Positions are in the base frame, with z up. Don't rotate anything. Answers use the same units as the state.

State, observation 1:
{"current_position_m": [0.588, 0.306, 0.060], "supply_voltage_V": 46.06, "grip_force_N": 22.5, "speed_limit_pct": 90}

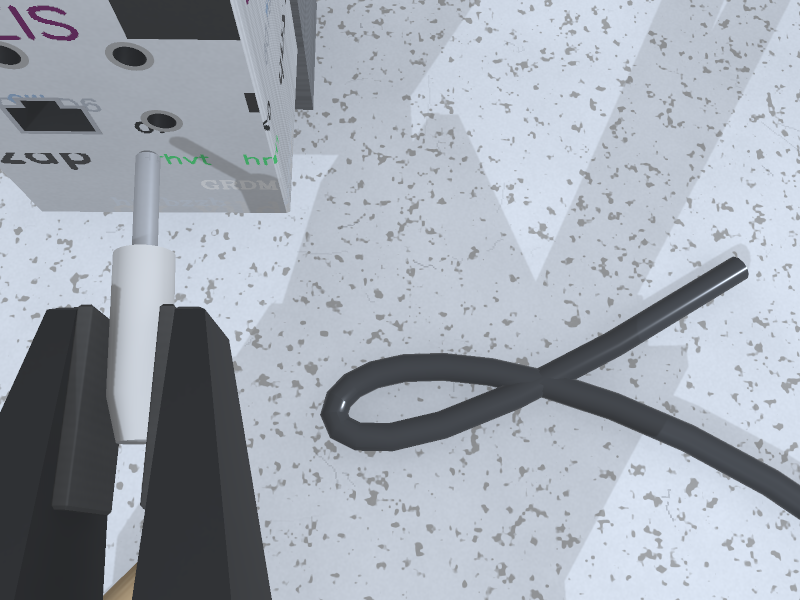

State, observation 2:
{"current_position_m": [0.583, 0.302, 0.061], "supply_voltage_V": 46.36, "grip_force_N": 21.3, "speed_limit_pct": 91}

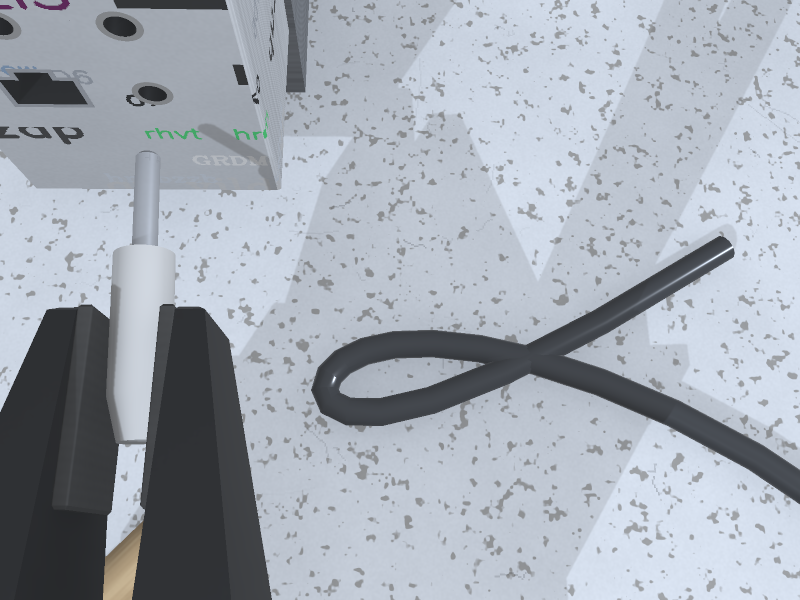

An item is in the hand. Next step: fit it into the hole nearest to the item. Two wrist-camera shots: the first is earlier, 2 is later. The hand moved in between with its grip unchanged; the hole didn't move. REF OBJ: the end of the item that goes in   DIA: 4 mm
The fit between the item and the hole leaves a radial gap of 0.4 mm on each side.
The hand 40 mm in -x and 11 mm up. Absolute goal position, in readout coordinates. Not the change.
[0.543, 0.302, 0.072]

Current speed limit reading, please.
91%
